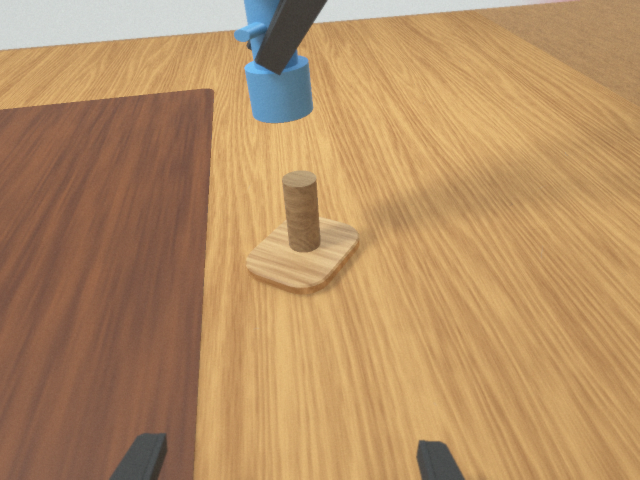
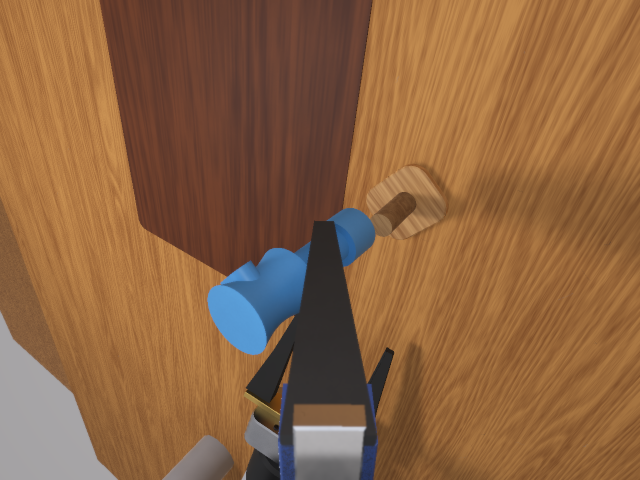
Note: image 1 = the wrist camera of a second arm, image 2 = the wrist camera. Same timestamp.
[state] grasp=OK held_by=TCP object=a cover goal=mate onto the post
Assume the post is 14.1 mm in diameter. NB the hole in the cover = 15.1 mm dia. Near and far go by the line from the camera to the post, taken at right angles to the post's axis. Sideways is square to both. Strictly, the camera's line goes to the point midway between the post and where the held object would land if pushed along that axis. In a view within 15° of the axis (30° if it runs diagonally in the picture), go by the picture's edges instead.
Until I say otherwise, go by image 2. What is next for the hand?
Swing the cover's back end 2.3° toward the bottom of the picture, pivoting on its leading end. Shift the cover 8 mm toward the bottom of the picture and 7 mm further from the camera. Then guide it straight on.

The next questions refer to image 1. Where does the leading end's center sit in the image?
(283, 111)

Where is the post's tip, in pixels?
(299, 178)

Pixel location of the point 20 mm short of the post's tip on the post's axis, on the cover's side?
(295, 132)

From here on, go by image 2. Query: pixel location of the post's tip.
(380, 225)

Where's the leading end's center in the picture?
(355, 229)

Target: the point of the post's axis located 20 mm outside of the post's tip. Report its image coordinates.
(363, 241)

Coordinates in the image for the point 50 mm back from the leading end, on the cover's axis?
(294, 276)

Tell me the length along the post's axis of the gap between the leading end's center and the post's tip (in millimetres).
25 mm

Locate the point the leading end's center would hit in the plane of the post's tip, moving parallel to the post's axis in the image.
(378, 209)

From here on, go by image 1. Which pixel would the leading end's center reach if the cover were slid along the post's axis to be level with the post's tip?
(288, 168)
